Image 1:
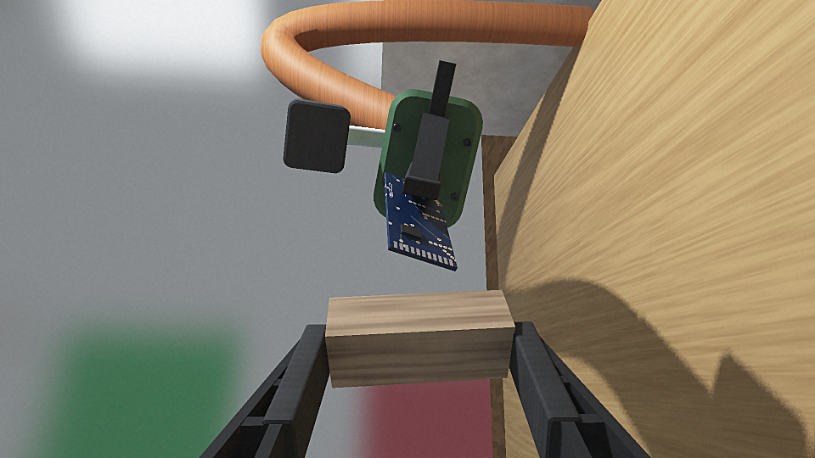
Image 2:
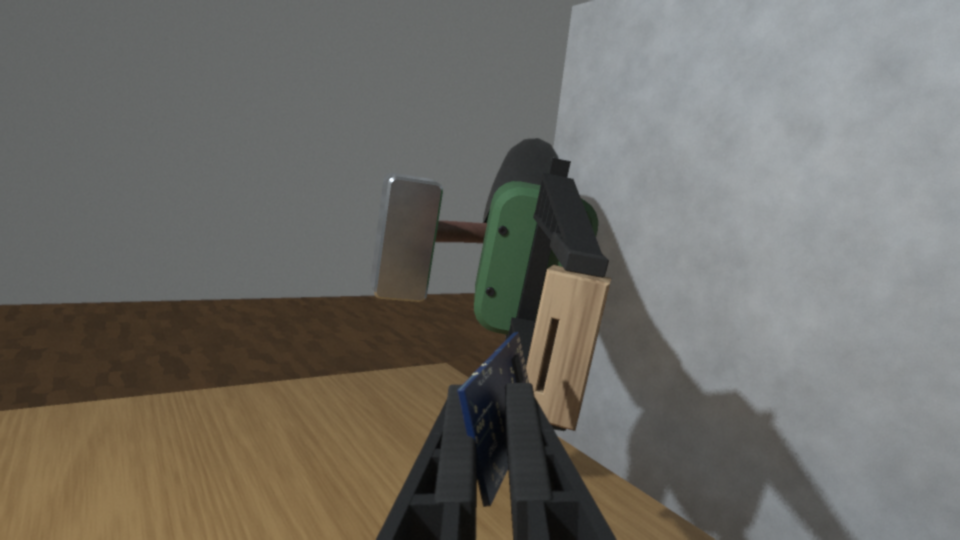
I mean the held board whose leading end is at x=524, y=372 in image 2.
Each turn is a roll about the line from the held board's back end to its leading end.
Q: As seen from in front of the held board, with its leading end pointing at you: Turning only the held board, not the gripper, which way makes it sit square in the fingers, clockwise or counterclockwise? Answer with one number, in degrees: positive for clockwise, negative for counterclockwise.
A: -11.0
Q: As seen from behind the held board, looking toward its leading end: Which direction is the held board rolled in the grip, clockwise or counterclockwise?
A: counterclockwise
